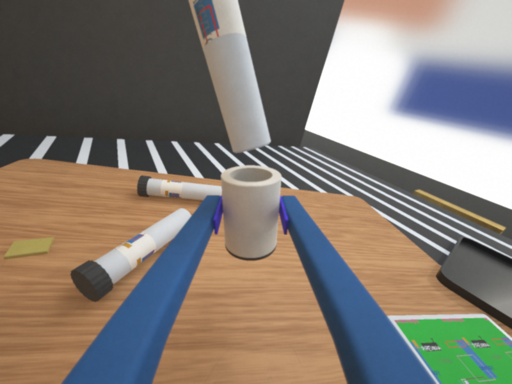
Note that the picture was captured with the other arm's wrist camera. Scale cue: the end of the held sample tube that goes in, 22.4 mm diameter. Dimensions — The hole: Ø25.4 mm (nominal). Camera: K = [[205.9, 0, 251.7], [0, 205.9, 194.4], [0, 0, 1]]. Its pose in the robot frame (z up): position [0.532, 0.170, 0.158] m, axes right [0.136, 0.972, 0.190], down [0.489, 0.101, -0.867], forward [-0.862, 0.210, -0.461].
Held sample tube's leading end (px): (252, 148)
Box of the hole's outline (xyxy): [229, 167, 272, 182]
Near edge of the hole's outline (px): (251, 182)
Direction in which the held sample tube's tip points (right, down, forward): [0.26, 0.92, 0.29]

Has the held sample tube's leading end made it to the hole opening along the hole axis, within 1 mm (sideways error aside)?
No
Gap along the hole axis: 14.9 mm
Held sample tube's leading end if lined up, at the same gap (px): (251, 149)
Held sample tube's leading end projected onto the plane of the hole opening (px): (252, 172)
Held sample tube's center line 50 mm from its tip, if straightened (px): (253, 42)

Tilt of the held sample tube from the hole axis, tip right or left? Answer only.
Right

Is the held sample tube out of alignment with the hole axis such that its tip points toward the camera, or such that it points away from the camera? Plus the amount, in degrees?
Toward, 8°

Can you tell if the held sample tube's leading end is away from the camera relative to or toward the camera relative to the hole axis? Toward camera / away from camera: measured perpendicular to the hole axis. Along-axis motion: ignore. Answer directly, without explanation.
Away

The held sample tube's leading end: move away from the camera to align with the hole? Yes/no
No

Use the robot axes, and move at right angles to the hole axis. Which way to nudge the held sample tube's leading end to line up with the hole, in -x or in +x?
+x

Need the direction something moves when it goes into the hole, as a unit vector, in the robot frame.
[0.07, 0.17, -0.98]

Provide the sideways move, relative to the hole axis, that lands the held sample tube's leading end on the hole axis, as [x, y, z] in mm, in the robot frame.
[2.9, -0.9, 0.0]

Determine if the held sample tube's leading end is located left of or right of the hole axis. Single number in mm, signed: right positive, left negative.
0.5
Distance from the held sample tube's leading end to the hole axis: 3.0 mm
